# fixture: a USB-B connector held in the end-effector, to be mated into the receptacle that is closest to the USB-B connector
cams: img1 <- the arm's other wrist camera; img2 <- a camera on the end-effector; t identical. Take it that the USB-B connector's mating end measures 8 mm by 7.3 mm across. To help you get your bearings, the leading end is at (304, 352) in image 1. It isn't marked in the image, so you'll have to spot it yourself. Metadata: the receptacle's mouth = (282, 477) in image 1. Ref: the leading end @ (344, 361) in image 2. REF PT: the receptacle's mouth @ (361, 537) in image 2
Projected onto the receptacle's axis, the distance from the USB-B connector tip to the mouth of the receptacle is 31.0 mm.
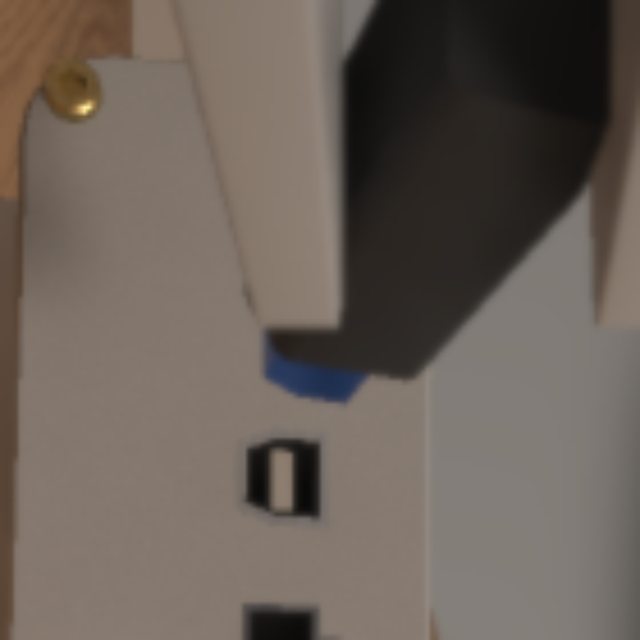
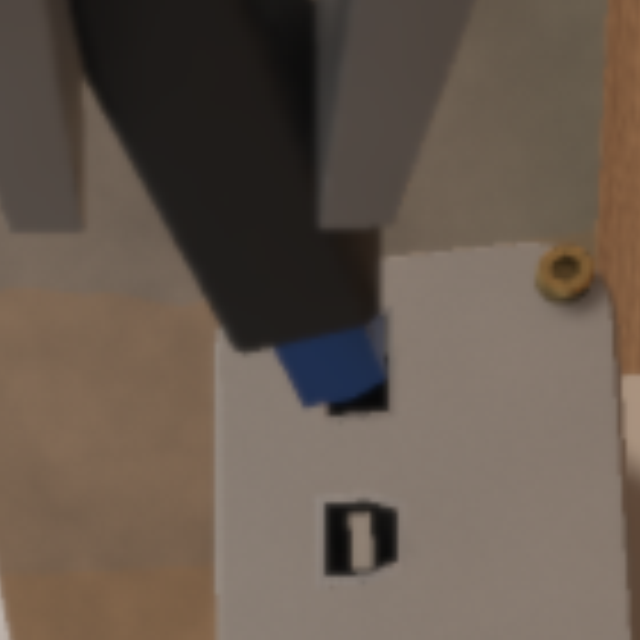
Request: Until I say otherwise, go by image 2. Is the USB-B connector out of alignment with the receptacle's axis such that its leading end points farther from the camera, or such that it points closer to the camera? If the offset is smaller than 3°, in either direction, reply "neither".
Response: closer

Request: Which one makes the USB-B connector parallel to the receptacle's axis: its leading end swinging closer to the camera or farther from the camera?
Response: farther

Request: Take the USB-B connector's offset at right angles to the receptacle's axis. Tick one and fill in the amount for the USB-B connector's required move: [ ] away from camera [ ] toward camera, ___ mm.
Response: Toward camera, 1 mm

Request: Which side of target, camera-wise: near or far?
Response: Far.

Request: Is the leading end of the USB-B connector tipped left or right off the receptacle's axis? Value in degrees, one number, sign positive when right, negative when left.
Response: 11

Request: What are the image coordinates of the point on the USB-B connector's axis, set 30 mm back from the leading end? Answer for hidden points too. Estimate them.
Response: (231, 102)

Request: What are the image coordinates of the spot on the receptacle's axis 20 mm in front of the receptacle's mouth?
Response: (351, 442)

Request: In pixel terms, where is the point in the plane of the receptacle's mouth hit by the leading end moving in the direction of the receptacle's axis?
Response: (360, 525)

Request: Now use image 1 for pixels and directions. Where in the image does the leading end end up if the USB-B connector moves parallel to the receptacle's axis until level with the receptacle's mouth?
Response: (283, 491)

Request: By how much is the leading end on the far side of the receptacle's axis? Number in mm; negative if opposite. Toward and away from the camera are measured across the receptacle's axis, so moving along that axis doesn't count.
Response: -1

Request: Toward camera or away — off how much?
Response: 1 mm toward the camera.
